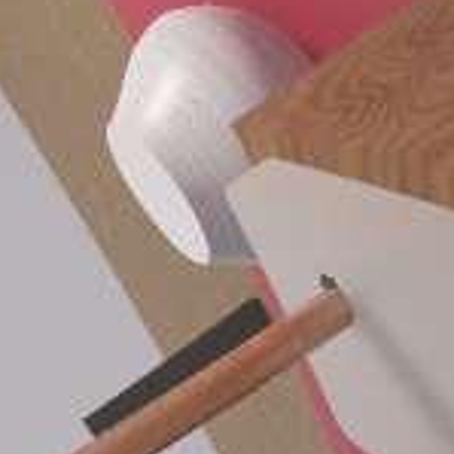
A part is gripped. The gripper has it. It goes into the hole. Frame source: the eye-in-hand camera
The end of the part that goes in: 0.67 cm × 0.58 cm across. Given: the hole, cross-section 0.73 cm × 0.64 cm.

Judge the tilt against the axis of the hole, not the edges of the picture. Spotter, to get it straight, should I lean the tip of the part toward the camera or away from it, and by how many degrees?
Toward the camera, 4°
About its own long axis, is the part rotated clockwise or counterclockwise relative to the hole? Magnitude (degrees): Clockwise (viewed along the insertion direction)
Unclear from this view: probably between 13° clockwise and 20° counterclockwise. A closer look or another angle would help.
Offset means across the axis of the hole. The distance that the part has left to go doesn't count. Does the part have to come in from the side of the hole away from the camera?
No
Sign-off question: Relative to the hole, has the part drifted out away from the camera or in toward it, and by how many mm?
In toward the camera, 4 mm
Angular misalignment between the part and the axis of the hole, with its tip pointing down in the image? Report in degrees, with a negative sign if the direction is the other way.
3
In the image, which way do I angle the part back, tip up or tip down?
Tip up
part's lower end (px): [342, 304]
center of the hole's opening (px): [333, 293]
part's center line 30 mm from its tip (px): [182, 410]
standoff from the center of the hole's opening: 1 mm
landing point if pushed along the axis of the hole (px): [348, 299]
